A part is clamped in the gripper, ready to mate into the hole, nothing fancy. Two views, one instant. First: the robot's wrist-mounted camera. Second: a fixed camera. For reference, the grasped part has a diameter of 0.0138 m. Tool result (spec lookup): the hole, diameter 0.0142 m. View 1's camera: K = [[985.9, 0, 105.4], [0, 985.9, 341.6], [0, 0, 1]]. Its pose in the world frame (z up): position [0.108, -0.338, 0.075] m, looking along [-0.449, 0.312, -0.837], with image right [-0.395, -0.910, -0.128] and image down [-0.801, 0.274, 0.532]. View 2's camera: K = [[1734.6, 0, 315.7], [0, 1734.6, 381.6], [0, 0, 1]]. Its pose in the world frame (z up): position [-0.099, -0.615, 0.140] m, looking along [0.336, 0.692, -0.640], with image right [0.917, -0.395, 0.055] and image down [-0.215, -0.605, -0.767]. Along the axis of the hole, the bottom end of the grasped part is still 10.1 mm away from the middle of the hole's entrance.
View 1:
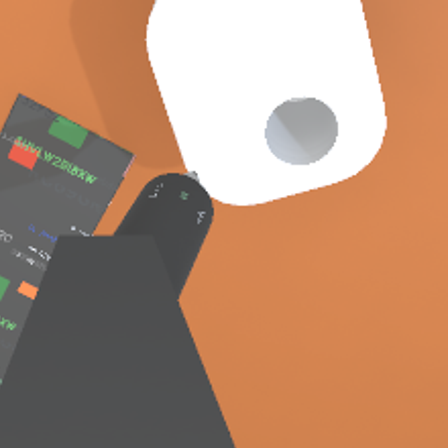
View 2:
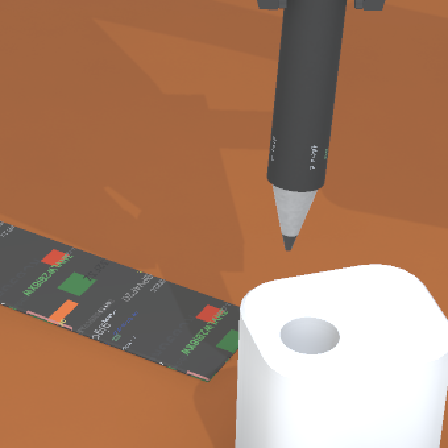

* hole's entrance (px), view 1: [301, 131]
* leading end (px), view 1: [194, 174]
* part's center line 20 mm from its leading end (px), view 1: [173, 212]
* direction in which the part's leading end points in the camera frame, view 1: [0.25, -0.47, 0.84]
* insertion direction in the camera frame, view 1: [0.13, -0.53, 0.84]
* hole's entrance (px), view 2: [309, 335]
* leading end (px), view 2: [287, 249]
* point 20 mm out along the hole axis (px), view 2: [314, 267]
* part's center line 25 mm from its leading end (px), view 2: [298, 155]
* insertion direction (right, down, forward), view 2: [-0.05, 0.77, 0.64]
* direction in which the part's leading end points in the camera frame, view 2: [-0.11, 0.84, 0.53]
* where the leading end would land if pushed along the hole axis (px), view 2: [286, 283]
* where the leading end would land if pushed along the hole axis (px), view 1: [196, 155]

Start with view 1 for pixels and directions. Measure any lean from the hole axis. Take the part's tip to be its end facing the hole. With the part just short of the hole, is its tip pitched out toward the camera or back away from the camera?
Back away from the camera

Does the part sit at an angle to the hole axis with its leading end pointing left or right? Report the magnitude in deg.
7 degrees right

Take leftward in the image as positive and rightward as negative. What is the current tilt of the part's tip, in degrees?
-7°

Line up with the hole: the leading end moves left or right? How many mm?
21 mm right

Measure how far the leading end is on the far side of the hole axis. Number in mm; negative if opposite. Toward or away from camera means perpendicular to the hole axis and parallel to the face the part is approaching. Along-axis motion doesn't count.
5

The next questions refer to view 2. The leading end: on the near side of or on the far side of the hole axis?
far side

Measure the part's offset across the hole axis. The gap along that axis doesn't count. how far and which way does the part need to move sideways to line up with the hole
6 mm right
